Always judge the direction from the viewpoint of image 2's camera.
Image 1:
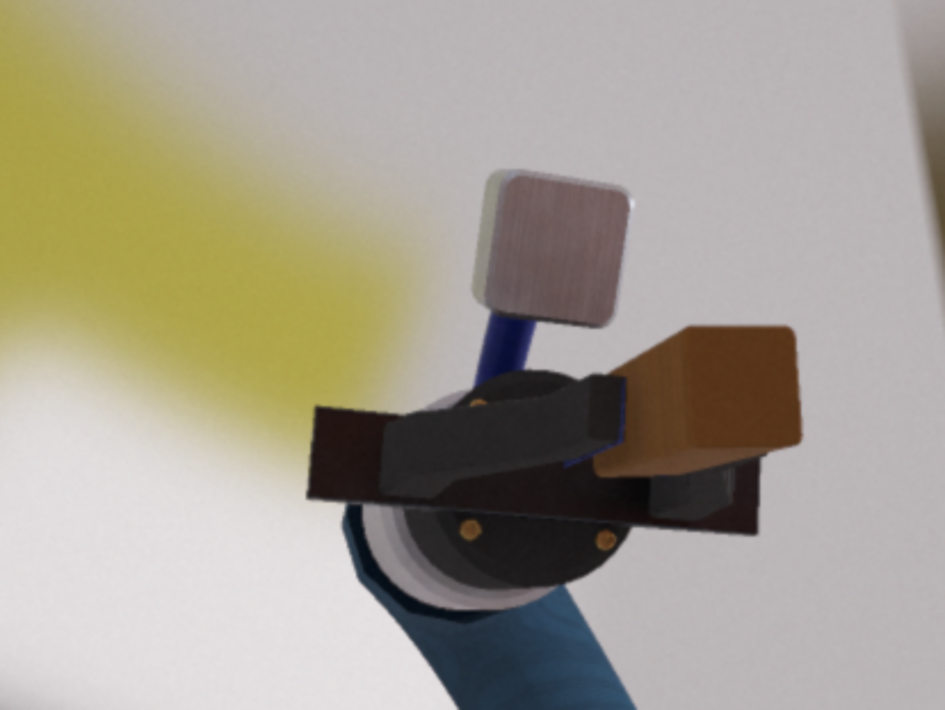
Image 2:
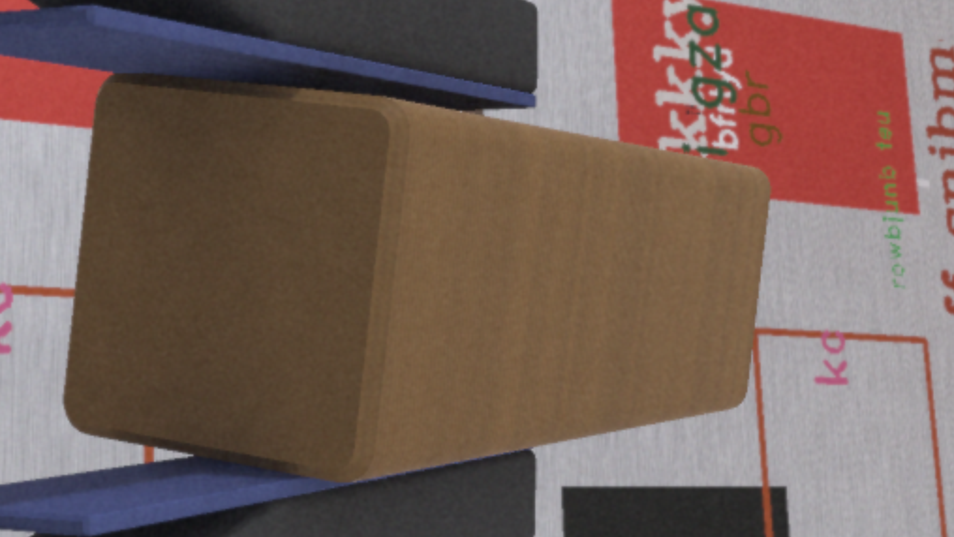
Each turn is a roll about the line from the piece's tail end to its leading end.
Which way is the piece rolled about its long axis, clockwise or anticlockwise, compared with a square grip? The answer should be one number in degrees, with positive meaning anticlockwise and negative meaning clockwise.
-7
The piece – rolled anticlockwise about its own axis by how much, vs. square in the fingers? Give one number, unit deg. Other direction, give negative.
-7
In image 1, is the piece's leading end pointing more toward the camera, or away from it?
toward
